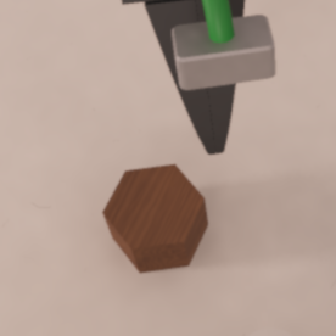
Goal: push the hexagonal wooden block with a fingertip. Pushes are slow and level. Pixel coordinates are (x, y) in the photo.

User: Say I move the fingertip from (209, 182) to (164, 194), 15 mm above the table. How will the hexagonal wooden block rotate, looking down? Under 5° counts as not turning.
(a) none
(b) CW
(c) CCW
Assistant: c
